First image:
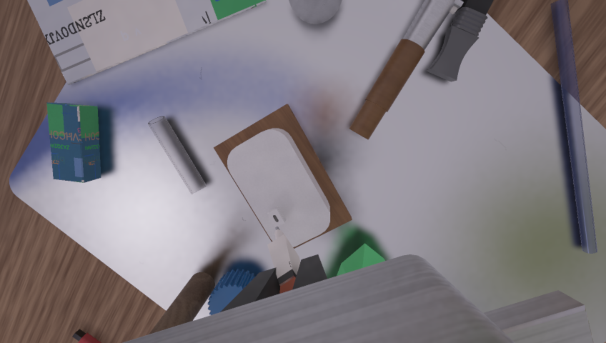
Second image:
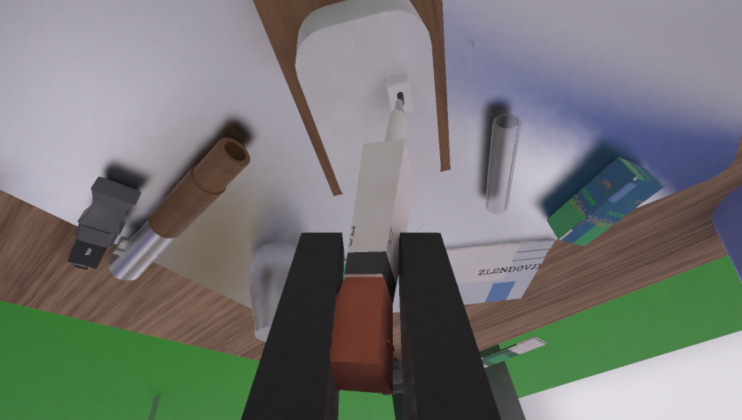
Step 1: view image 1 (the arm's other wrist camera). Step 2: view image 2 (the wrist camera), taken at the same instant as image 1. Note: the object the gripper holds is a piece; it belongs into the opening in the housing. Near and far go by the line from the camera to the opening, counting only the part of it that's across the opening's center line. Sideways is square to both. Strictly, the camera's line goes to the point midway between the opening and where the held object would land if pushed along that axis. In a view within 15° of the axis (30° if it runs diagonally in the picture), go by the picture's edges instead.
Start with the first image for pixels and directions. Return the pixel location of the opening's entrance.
(275, 218)
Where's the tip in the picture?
(278, 229)
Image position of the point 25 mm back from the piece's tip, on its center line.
(283, 248)
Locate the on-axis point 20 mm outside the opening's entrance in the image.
(269, 232)
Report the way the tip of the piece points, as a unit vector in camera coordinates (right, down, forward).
[-0.17, -0.16, 0.97]
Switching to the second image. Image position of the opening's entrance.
(400, 99)
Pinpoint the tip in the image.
(400, 106)
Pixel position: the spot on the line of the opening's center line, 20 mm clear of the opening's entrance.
(413, 136)
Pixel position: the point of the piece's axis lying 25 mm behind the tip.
(391, 160)
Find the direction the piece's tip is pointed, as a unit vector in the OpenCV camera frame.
[0.14, -0.70, 0.70]
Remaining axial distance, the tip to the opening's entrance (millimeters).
10 mm
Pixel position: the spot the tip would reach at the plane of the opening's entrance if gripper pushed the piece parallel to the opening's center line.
(394, 89)
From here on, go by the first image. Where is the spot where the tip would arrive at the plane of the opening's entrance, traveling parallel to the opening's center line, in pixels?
(281, 222)
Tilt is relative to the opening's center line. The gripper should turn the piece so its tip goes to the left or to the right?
So the tip goes to the right.
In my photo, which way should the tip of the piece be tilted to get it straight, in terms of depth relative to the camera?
Toward the camera
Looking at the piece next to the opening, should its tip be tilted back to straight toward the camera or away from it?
Its tip should be tilted back toward the camera.
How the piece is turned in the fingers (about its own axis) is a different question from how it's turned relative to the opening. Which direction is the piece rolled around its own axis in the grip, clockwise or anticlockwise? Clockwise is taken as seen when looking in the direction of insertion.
Anticlockwise
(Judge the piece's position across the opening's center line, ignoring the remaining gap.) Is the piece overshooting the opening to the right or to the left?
right
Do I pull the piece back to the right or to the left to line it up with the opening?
left
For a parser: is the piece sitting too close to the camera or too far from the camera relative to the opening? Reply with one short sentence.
It is too far from the camera.
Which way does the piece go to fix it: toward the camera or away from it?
Toward the camera, 1 mm.
